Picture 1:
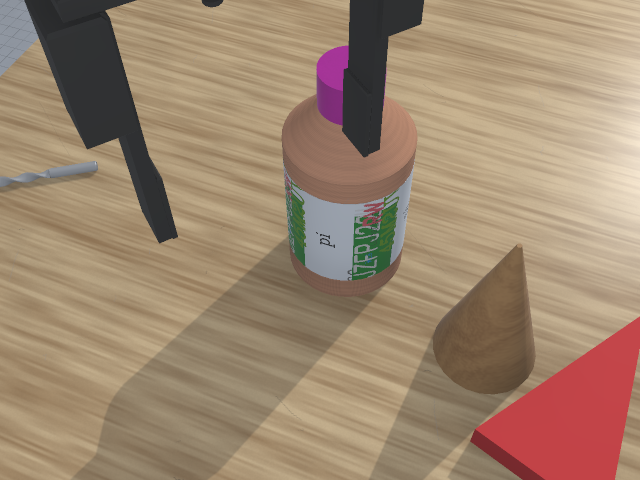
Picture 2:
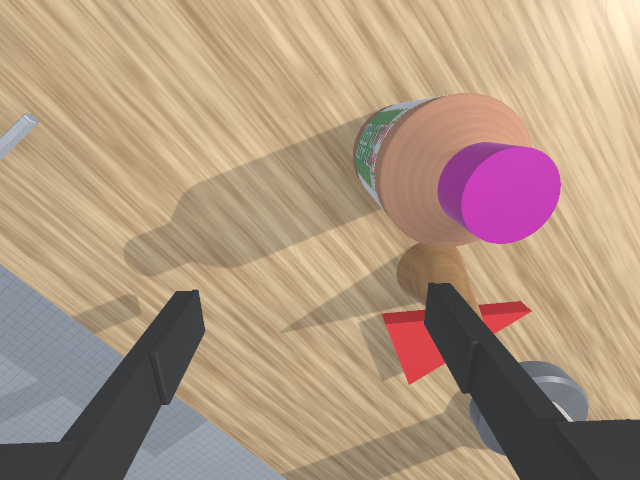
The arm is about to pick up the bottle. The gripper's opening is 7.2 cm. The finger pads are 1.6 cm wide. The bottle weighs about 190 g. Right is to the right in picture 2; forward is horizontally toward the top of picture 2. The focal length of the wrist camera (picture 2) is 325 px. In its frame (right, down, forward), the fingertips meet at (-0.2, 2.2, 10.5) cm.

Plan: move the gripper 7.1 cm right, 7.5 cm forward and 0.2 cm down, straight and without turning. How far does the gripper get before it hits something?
About 1.9 cm
